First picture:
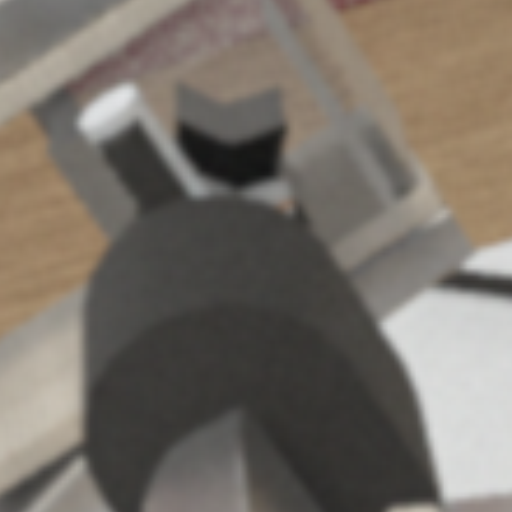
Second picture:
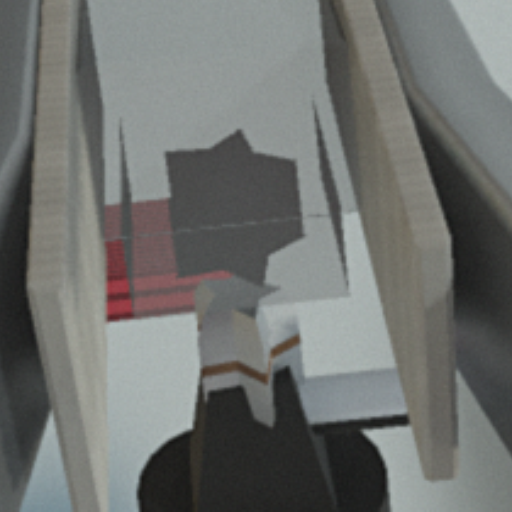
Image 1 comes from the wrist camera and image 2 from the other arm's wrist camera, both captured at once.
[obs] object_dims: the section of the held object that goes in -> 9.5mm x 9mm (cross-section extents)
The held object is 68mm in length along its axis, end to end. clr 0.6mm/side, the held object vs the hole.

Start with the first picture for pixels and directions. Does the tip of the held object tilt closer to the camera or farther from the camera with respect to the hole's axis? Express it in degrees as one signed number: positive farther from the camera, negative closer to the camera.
0
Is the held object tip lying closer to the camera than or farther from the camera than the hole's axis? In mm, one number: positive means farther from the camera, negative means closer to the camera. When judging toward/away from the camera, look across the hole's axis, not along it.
0
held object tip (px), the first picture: (235, 223)
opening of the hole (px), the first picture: (226, 193)
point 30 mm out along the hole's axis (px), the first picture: (248, 402)
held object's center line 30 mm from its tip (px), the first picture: (262, 444)
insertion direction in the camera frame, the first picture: [-0.02, -0.43, 0.90]
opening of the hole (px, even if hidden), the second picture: (233, 243)
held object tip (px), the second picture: (238, 292)
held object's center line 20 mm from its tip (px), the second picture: (260, 473)
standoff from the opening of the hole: 5 mm
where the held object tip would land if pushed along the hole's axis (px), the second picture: (231, 241)
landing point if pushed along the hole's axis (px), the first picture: (231, 191)
